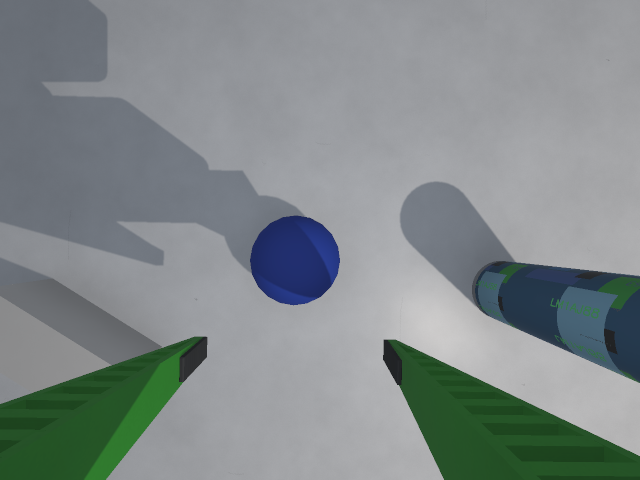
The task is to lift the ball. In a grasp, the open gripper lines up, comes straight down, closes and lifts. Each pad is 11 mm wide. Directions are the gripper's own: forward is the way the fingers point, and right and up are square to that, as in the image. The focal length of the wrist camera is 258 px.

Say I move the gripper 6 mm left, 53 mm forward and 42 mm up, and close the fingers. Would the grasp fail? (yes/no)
no

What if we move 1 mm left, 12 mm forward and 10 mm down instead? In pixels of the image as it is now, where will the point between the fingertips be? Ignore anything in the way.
(294, 356)

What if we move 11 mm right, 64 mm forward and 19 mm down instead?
(315, 337)

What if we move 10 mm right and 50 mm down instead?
(312, 442)
